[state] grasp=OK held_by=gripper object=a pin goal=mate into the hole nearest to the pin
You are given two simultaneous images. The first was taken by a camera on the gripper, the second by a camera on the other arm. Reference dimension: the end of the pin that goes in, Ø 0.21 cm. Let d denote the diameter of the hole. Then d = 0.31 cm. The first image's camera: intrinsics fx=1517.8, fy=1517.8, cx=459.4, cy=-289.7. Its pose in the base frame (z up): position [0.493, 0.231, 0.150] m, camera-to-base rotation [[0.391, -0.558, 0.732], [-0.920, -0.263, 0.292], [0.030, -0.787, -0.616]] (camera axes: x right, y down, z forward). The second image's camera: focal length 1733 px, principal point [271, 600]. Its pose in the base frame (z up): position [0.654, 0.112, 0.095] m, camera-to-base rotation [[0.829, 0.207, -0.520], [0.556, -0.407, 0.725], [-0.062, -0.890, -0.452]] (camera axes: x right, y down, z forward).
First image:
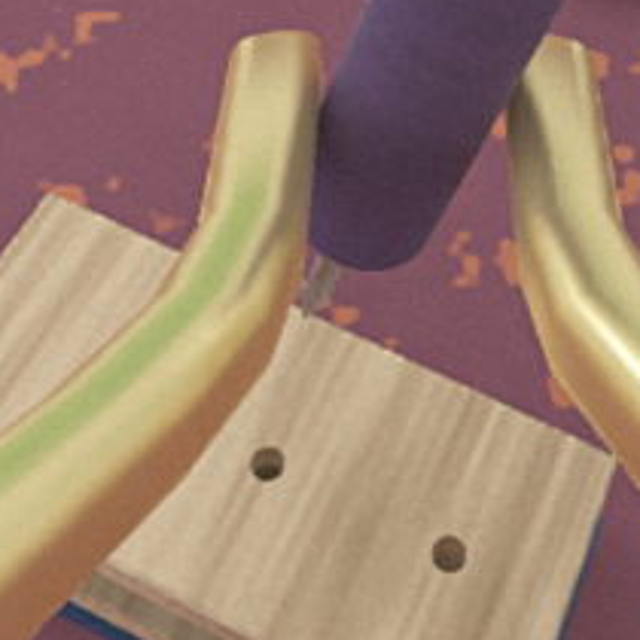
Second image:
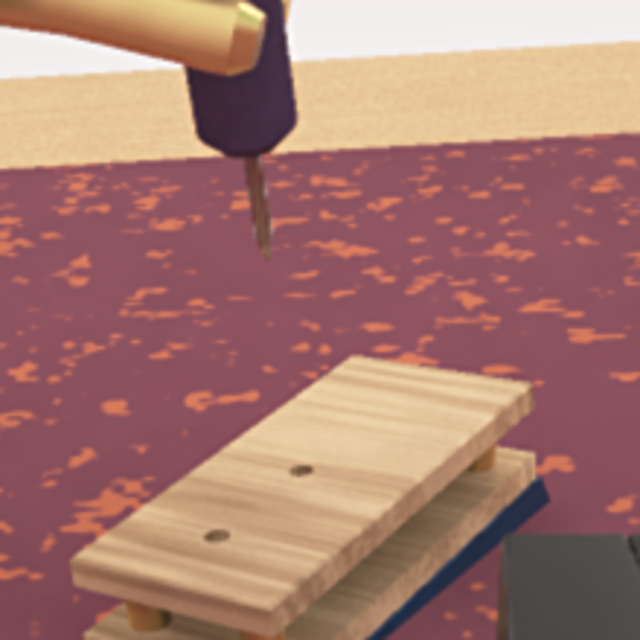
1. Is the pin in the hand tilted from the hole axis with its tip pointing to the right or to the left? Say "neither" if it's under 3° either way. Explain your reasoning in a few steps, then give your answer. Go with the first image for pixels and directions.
Tip at [303, 316]
30 mm back along its center line: [420, 84]
If it were straight, that would be at [318, 74]
The difference has a component of 103.3 px to the right
At about 15.62 px/mm, that's 103.3 / 15.62 = 6.6 mm
Its back end leans asin(6.6 / 30) = 13° that way, so its tip points to the left
Answer: left
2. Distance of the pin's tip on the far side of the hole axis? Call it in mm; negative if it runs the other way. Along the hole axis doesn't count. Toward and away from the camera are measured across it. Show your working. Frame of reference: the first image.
The first image: tip at [303, 316], hole at [267, 463]
The second image: tip at [268, 260], hole at [301, 470]
Let g be the gap along the axis, d the offset away from the first image's camera, and s the offset to the right in the first image
s ≈ 2.4 mm
In the first image it looks 10.0 mm out along the axis: 0.4 g + 0.91 d - 0.02 s = 10.0
In the second image it looks 23.1 mm out along the axis: 0.9 g - 0.07 d - 0.43 s = 23.1
Solving: g = 26.8 mm, d = -0.7 mm
Answer: -0.7
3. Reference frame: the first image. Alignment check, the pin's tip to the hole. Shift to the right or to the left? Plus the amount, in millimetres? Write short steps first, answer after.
Tip at [303, 316], hole at [267, 463]
Gap along the axis ≈ 26.8 mm
Pushed straight in, it lands at [294, 473]
Its miss has a component of 27.0 px to the right
Scale that way ≈ 11.48 px/mm
Offset = 27.0 / 11.48 = 2.4 mm
Answer: left, 2.4 mm
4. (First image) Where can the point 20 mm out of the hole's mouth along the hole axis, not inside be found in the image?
[271, 350]
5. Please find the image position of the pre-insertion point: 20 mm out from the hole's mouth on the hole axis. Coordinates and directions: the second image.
[284, 310]
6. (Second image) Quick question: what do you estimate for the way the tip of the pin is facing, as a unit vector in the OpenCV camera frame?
[0.13, 0.72, 0.68]
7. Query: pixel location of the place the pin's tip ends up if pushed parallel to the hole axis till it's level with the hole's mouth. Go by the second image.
[291, 479]
